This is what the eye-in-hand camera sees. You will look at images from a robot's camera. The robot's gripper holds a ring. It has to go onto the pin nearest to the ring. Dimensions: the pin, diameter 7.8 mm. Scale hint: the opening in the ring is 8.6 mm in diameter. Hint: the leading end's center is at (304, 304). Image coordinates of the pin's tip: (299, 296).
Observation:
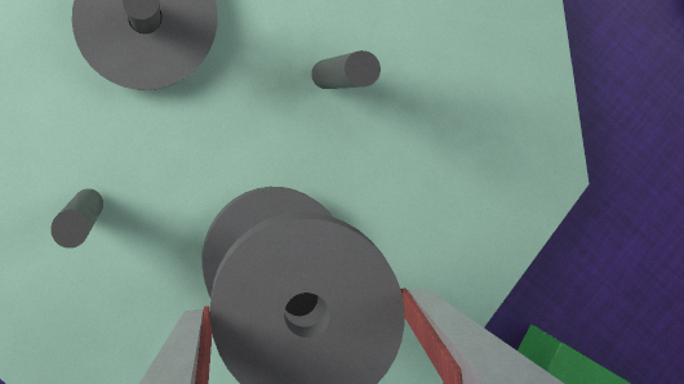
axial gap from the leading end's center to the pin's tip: 7 mm
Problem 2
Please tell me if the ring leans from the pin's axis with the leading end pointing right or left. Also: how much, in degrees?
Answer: right, 5.6 degrees
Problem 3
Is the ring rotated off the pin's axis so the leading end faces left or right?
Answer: right
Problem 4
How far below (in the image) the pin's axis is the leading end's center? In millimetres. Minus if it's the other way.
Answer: 0
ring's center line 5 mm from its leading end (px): (306, 314)
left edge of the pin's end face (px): (280, 297)
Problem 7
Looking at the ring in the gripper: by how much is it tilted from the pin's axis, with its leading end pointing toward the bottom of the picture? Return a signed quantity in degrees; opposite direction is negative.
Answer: -5.1
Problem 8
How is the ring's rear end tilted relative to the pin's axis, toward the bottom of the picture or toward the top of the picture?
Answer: down
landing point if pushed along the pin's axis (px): (298, 295)
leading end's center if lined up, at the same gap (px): (305, 306)
